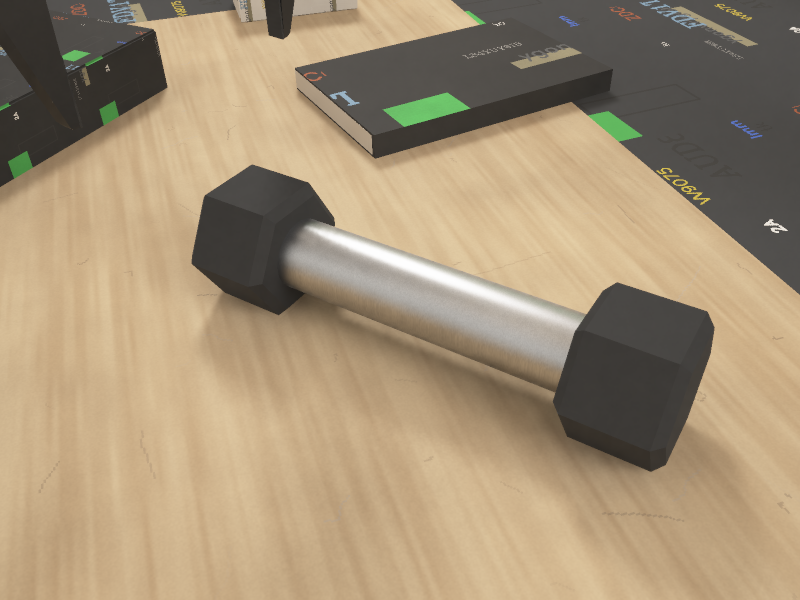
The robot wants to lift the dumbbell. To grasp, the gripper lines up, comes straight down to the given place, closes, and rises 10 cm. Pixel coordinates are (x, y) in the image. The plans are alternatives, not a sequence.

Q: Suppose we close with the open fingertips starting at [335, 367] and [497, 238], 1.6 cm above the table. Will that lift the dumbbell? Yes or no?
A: Yes

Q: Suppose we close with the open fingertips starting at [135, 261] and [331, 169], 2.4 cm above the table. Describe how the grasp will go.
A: It slips out as the fingers close.

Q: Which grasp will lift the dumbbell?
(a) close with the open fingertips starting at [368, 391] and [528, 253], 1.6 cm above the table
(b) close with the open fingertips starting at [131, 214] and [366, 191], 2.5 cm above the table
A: (a)
